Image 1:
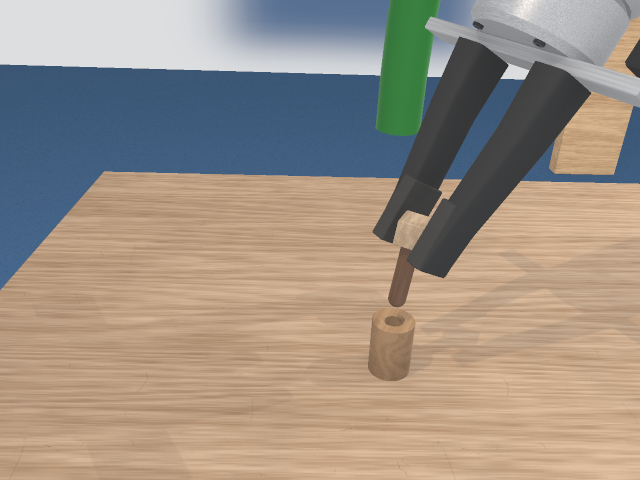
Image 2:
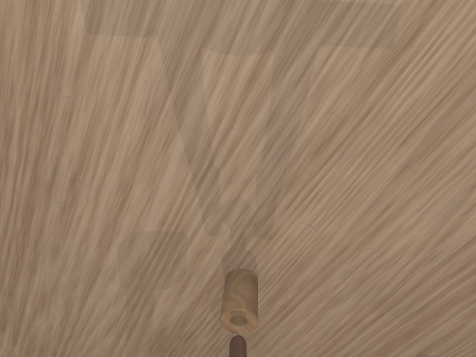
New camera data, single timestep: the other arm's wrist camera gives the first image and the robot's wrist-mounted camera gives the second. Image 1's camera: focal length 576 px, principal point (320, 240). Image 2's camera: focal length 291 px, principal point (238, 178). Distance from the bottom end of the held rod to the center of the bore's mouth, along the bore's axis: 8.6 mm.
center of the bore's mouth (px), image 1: (393, 319)
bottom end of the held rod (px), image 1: (395, 305)
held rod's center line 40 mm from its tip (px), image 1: (414, 233)
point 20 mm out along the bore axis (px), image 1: (397, 285)
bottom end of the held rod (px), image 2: (238, 337)
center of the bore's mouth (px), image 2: (238, 322)
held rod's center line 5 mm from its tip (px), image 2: (238, 345)
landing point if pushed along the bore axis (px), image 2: (238, 322)
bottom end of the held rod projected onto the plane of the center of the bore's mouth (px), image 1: (393, 320)
